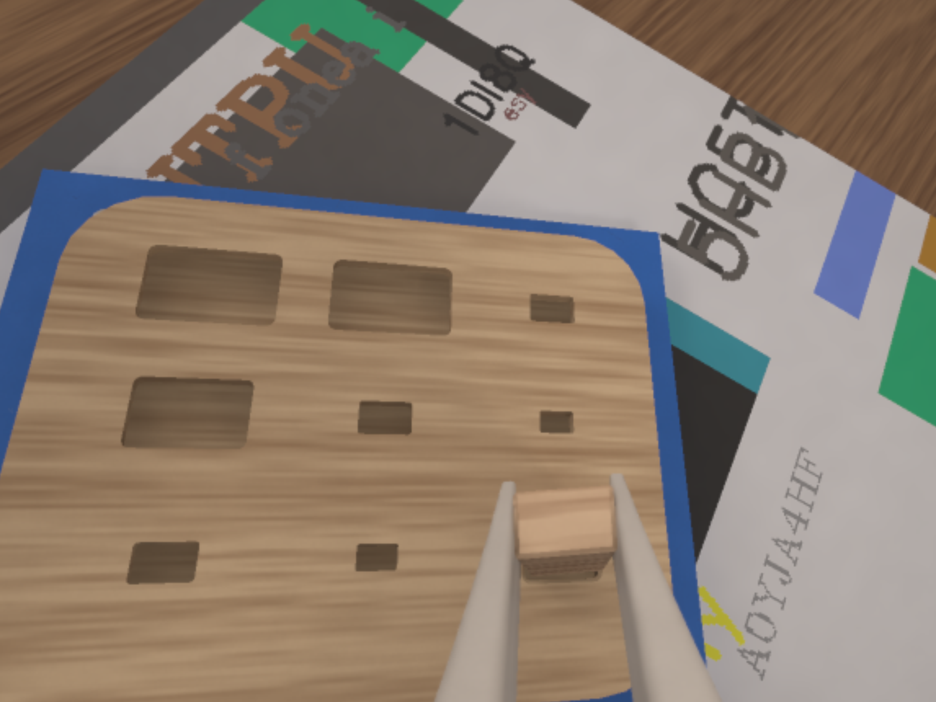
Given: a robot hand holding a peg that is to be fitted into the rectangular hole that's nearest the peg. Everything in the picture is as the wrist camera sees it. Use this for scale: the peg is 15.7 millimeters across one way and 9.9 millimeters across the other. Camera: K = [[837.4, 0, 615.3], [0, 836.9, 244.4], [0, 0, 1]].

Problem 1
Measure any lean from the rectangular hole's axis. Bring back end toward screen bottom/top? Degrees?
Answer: Toward screen top, 6°
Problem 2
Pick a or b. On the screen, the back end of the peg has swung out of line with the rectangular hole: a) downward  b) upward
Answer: a
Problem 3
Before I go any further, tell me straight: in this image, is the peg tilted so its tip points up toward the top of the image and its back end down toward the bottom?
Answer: Yes
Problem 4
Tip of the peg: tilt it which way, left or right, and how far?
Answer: 16° to the left
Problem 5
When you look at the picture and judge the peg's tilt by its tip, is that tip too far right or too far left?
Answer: The tip is too far right.
